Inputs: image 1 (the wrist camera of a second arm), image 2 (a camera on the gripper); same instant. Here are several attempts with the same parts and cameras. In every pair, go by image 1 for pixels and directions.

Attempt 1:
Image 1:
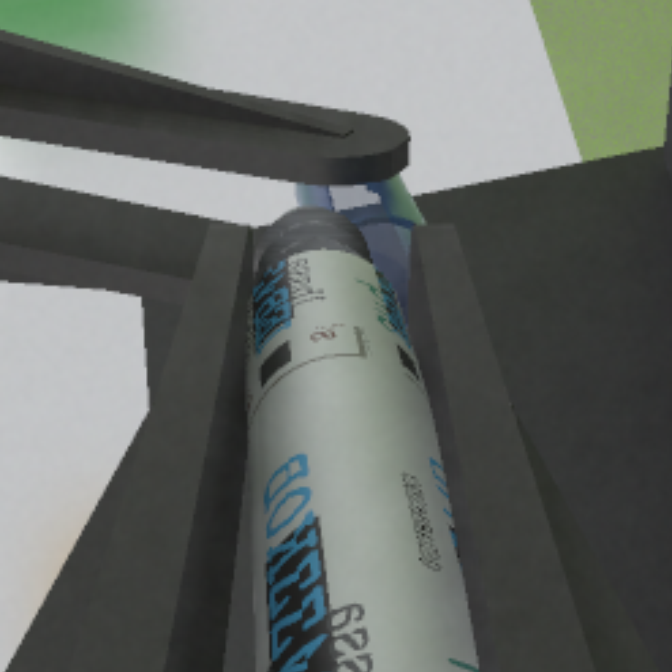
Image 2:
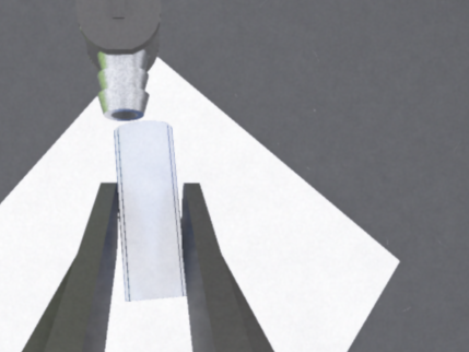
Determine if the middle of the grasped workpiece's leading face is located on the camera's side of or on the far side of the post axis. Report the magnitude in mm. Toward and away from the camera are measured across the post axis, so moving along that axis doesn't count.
6.7 mm to the far side
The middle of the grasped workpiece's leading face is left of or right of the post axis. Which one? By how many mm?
7.6 mm right

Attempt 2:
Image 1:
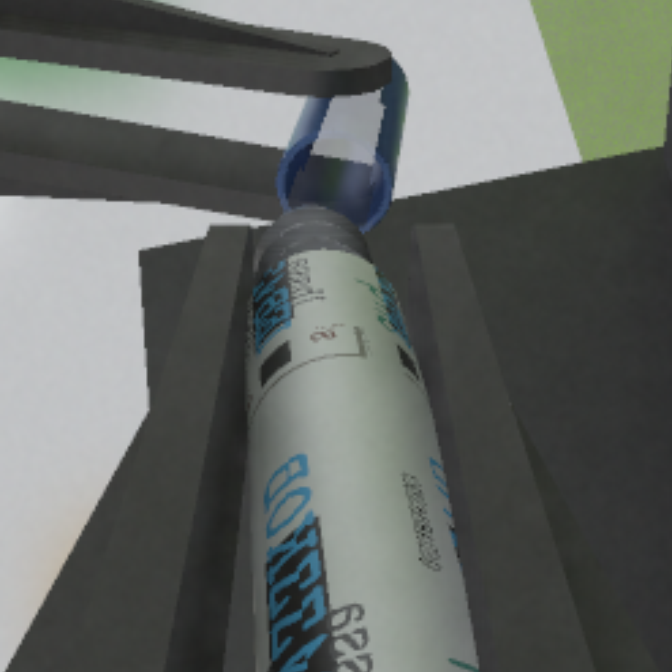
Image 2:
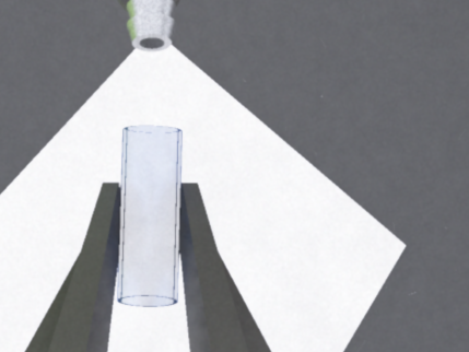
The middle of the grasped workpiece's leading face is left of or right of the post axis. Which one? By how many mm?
4.8 mm right
